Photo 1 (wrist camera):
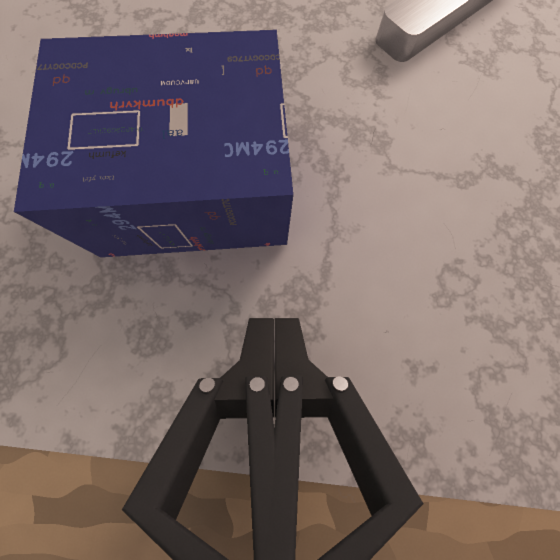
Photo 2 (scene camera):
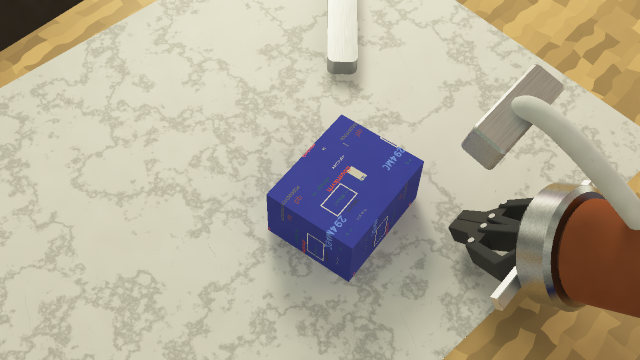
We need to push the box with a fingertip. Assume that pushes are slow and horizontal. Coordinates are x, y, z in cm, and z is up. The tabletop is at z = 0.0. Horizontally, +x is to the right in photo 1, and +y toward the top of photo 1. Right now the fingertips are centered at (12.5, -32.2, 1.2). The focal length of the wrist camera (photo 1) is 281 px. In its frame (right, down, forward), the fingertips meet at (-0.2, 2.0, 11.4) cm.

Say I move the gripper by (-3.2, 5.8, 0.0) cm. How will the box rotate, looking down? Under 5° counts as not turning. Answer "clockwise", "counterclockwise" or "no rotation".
no rotation
